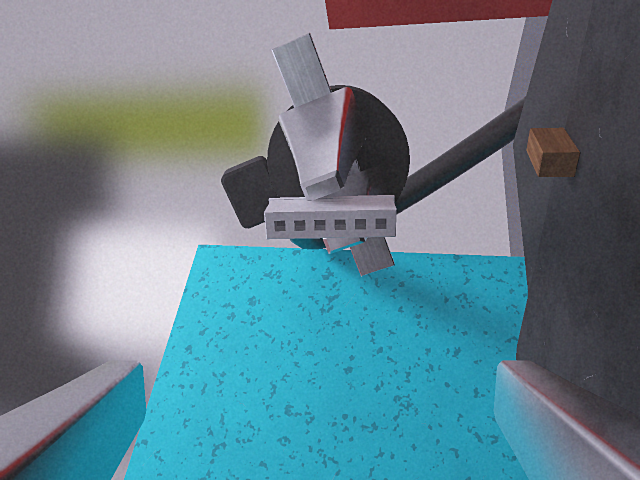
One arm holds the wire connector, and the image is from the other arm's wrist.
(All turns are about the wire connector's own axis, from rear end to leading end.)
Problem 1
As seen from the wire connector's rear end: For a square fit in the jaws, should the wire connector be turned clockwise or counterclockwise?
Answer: Clockwise
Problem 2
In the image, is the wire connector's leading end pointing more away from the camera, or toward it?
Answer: Toward
